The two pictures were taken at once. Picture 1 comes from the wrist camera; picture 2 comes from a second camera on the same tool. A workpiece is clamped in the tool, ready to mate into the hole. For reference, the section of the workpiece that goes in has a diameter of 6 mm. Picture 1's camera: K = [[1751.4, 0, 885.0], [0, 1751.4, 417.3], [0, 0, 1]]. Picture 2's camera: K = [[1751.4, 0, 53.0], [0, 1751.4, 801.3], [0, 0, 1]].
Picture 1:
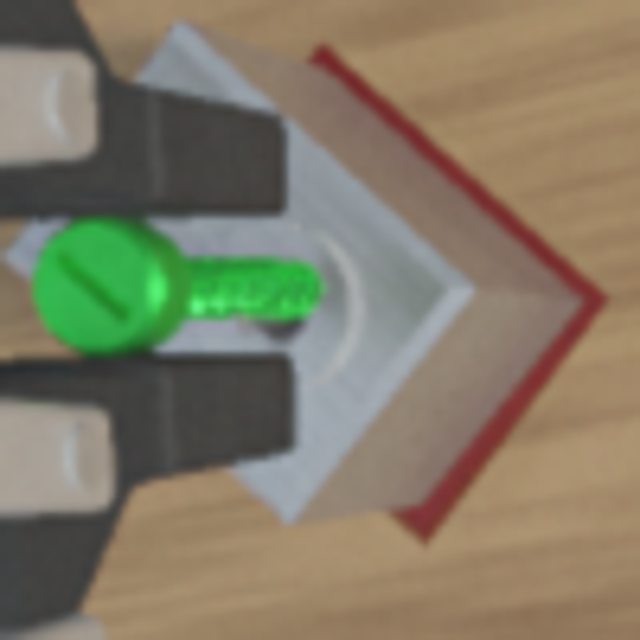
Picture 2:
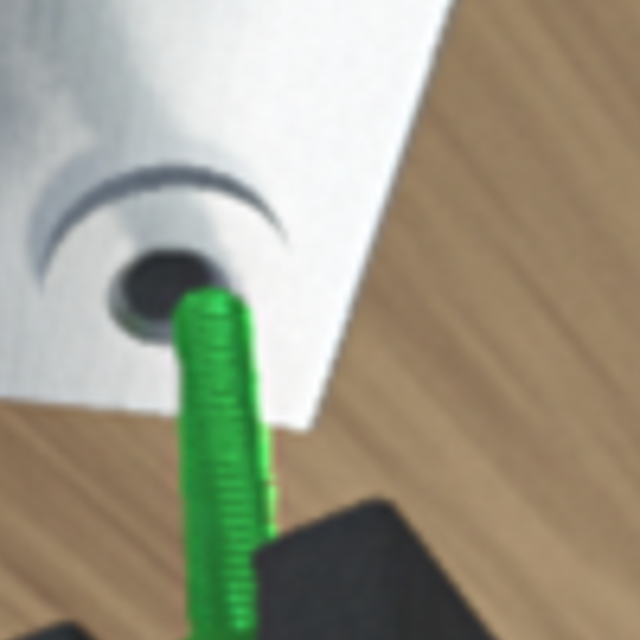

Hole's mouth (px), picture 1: (271, 307)
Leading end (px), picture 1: (296, 287)
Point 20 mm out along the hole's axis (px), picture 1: (154, 298)
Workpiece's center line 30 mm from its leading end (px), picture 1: (134, 287)
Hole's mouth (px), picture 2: (168, 297)
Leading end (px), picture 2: (214, 317)
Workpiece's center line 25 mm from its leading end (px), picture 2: (232, 604)
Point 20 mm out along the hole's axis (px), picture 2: (182, 504)
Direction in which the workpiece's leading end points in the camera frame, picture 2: [0.00, -0.86, 0.51]
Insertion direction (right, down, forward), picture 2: [-0.01, -0.81, 0.58]
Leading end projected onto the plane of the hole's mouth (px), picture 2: (214, 314)
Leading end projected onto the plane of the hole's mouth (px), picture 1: (297, 287)
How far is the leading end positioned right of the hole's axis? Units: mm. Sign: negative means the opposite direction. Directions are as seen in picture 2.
+3.1
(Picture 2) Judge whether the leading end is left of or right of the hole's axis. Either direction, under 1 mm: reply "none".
Right
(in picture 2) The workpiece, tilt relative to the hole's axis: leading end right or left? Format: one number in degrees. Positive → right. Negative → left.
+1
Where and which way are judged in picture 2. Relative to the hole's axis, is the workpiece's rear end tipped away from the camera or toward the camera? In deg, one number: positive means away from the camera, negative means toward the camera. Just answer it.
+5
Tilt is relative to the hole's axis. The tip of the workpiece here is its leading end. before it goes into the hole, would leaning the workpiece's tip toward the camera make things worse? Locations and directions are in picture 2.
yes
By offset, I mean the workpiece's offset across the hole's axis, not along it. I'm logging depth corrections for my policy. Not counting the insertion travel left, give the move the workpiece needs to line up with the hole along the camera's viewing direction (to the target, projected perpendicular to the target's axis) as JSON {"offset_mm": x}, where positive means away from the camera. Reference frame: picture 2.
{"offset_mm": -1.8}
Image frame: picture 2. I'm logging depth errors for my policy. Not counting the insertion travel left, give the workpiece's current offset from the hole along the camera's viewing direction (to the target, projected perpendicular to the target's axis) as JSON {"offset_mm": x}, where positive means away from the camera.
{"offset_mm": 1.8}
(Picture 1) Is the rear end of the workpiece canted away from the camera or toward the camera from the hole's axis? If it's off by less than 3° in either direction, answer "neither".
Toward
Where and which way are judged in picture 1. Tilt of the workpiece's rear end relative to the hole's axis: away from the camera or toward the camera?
Toward
